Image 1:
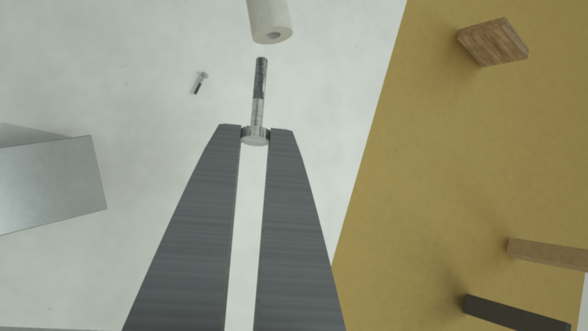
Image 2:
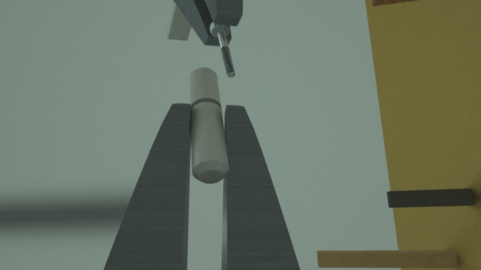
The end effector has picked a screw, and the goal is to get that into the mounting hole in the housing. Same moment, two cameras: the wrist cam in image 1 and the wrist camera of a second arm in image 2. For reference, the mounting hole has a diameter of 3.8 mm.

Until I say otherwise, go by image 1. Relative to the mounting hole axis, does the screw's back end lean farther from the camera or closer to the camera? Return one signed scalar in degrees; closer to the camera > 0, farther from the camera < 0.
12
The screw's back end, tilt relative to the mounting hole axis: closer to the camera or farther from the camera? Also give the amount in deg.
12° closer
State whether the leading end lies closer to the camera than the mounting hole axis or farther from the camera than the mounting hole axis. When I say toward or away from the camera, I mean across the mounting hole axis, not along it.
farther
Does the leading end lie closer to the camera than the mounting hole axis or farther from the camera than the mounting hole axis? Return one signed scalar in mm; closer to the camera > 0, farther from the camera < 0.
-8.9
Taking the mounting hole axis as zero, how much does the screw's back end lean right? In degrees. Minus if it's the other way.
-13
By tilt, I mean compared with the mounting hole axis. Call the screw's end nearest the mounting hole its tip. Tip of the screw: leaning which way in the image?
Right
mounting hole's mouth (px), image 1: (272, 35)
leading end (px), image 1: (261, 59)
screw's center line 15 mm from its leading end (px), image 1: (257, 113)
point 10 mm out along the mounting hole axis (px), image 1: (279, 77)
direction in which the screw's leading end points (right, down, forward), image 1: [0.05, -0.95, 0.29]
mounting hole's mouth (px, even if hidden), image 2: (203, 79)
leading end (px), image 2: (231, 75)
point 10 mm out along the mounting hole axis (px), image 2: (202, 61)
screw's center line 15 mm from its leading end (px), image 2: (223, 41)
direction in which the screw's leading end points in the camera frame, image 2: [0.21, 0.89, -0.40]
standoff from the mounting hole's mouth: 1.8 mm
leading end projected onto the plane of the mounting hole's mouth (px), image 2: (231, 78)
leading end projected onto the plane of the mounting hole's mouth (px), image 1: (260, 52)
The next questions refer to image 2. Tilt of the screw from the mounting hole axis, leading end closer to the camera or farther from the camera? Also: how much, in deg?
17° farther
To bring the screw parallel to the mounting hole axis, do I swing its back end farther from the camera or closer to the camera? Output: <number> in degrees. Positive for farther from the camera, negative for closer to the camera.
17
